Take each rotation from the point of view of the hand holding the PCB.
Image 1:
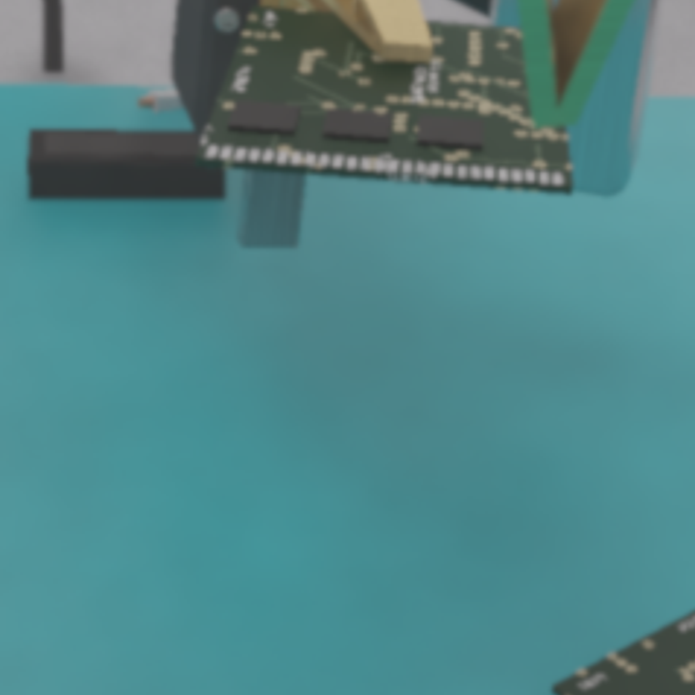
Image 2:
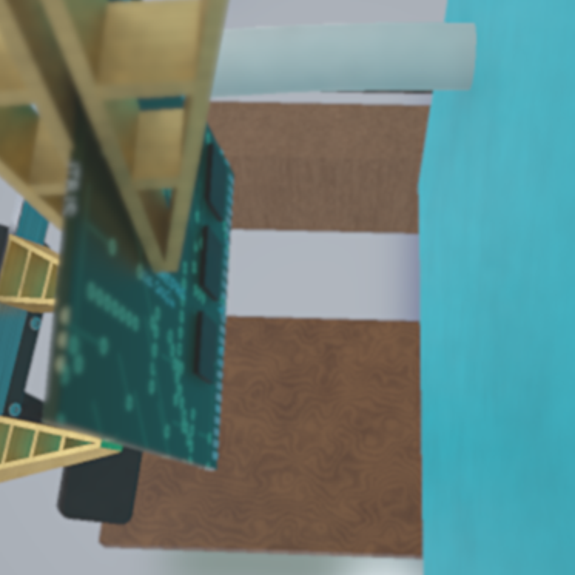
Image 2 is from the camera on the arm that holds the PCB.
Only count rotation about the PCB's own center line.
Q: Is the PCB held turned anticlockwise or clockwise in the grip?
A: clockwise
